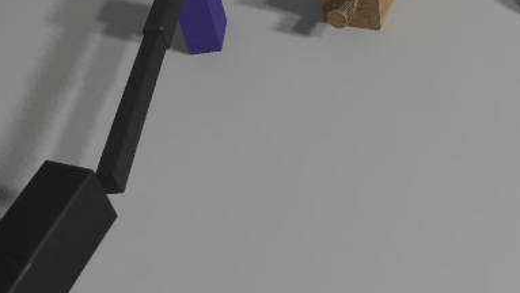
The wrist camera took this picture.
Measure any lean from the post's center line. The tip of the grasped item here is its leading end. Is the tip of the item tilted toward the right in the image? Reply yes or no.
yes

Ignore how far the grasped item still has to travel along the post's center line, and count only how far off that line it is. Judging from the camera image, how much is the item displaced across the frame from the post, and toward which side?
6 mm toward the left

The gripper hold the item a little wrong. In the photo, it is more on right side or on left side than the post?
Left side

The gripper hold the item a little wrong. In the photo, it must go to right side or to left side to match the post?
Right side

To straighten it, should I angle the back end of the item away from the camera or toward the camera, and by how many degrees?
Toward the camera, 10.8 degrees

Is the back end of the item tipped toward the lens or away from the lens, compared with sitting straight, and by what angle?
Away from the lens, 10.8°

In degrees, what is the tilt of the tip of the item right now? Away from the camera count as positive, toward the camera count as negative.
-10.8°
